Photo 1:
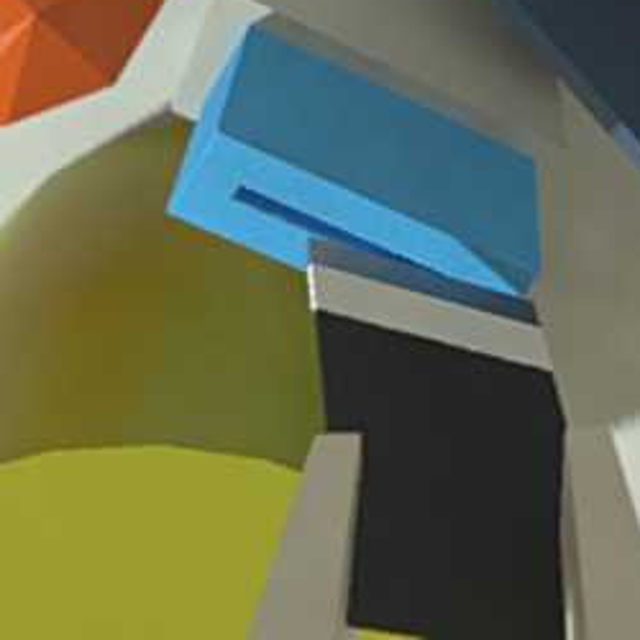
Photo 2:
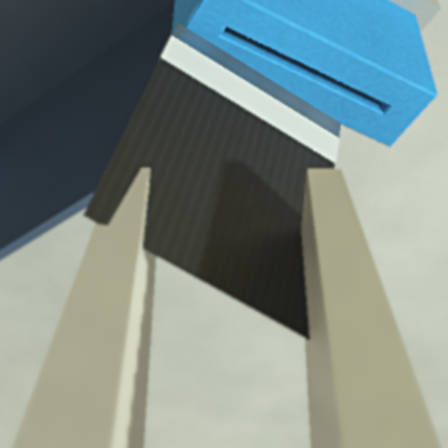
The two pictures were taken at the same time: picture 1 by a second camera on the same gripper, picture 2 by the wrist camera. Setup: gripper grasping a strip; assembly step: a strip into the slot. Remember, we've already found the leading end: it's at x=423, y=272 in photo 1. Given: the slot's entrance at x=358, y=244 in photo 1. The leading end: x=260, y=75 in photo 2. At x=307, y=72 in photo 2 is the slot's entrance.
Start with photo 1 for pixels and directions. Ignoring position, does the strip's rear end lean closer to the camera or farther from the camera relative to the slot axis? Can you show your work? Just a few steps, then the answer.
Leading end at x=423, y=272
30 mm back along its center line: x=471, y=513
If it were straight, that would be at x=411, y=492
The difference has a component of 23.9 px farther from the camera
At about 8.72 px/mm, that's 23.9 / 8.72 = 2.7 mm
Its rear end leans asin(2.7 / 30) = 5° that way, so its leading end points closer to the camera
Final answer: Farther
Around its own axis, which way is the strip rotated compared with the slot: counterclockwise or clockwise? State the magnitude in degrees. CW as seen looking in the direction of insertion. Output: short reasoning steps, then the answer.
Across its leading end, its midline runs from x=310, y=239 to x=528, y=303
Matched to the slot, that would run from x=309, y=240 to x=529, y=302
So it's rolled about 1° clockwise
Final answer: Clockwise, 1°
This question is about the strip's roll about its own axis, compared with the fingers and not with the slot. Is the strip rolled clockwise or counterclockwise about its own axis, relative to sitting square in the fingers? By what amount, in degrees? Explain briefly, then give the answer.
Across its leading end, its midline runs from x=310, y=239 to x=528, y=303
Square in the fingers, that would run from x=295, y=290 to x=547, y=255
So it's rolled about 30° clockwise
Final answer: Clockwise, 30°
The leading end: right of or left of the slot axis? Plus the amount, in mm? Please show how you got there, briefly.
Leading end at x=423, y=272, slot at x=358, y=244
Gap along the axis ≈ 3.0 mm
Pushed straight in, it lands at x=424, y=255
Its miss has a component of 67.4 px right
Scale that way ≈ 9.36 px/mm
Offset = 67.4 / 9.36 = 7.2 mm
Final answer: Right, 7.2 mm
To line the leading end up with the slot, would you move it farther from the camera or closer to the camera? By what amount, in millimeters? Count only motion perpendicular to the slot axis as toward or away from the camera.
Closer, 0.9 mm
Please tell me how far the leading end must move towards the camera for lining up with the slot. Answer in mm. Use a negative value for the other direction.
0.9
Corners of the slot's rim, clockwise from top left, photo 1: x=240, y=186, x=476, y=289, x=469, y=299, x=234, y=197
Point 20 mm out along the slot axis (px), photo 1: x=341, y=376
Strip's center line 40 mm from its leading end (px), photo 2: x=205, y=260
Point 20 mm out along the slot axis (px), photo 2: x=317, y=163
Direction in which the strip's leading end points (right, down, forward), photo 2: [0.16, -0.60, 0.78]
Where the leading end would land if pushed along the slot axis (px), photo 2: x=259, y=63
